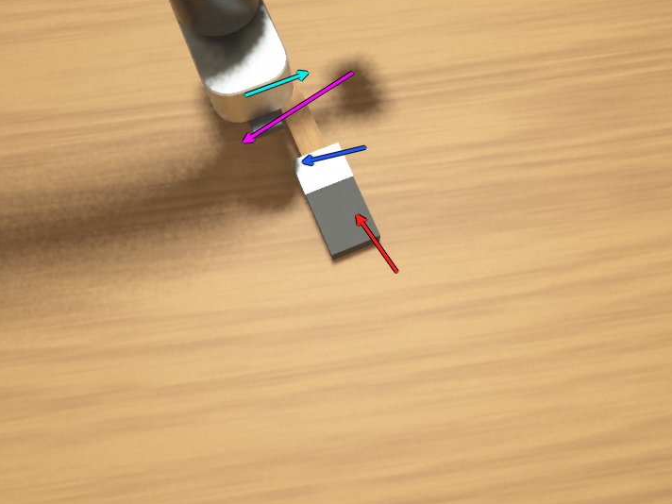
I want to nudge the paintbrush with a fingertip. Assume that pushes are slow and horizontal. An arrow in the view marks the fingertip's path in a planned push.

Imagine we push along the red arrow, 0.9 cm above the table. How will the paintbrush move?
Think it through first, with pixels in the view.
The push goes from [396, 271] to [357, 216].
In the view, it goes mostly up.
The center of mass is at [312, 150].
The push's line passes through the center of mass.
Pushing up, through the center of mass, slides it with almost no turn.
Answer: It slides along with almost no turn.
